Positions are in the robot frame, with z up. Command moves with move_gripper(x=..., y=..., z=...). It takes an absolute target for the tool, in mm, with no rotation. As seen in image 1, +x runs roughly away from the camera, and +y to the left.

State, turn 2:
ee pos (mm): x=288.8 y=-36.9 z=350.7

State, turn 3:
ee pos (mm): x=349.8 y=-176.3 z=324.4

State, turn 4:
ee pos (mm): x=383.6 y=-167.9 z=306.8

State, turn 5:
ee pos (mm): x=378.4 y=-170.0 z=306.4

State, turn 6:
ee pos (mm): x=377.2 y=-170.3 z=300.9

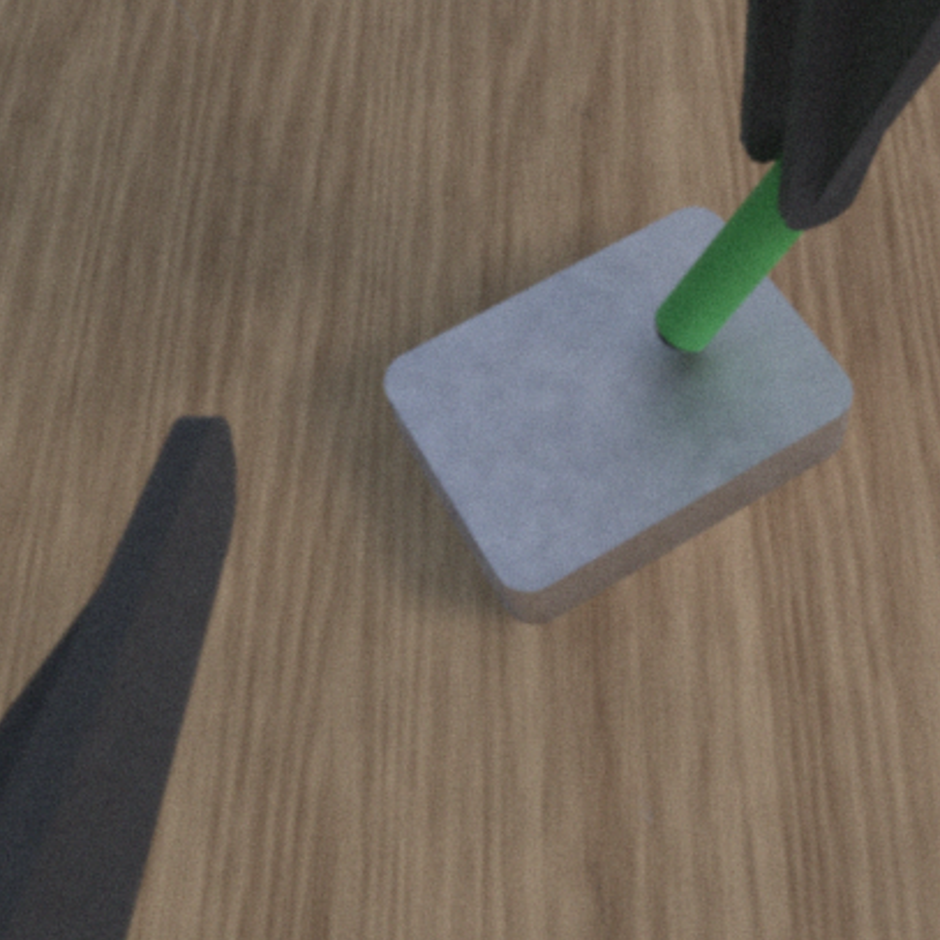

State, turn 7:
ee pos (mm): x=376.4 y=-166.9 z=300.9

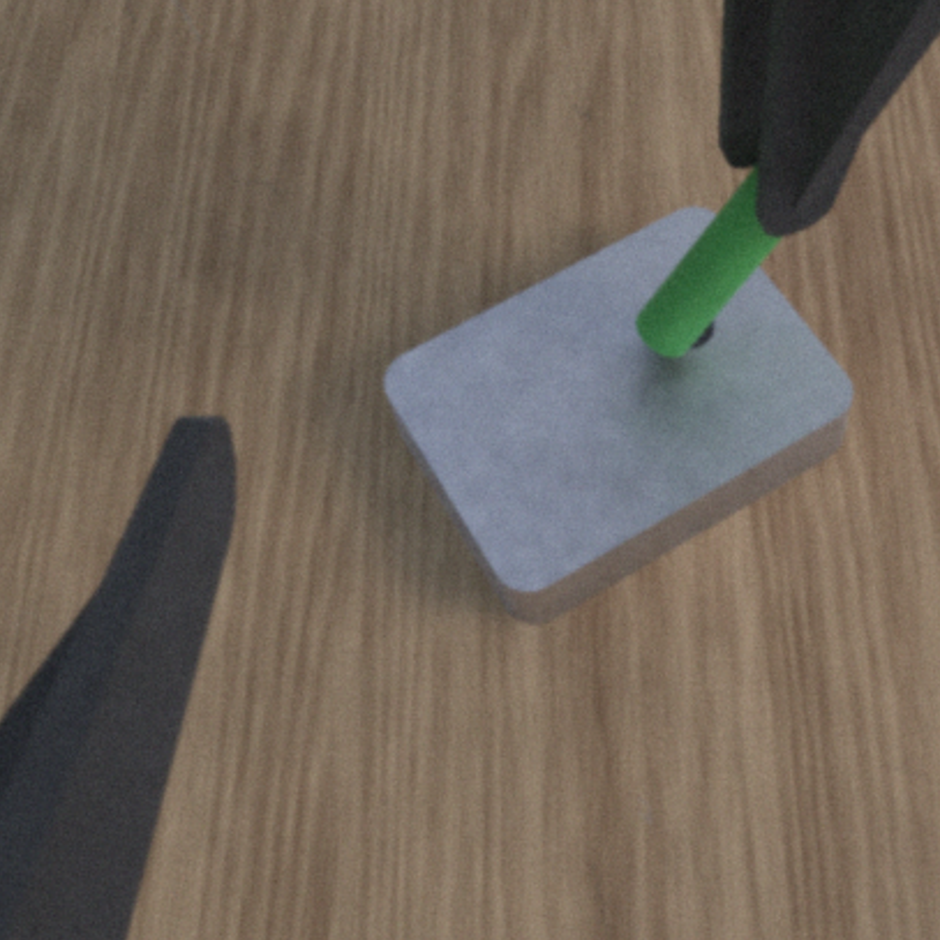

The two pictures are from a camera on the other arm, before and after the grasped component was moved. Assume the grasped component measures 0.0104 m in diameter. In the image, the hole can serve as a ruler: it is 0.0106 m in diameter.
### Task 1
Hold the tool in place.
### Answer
move_gripper(x=376.4, y=-166.9, z=300.9)

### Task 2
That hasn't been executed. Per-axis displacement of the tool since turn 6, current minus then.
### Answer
x=-0.8 y=3.4 z=0.0
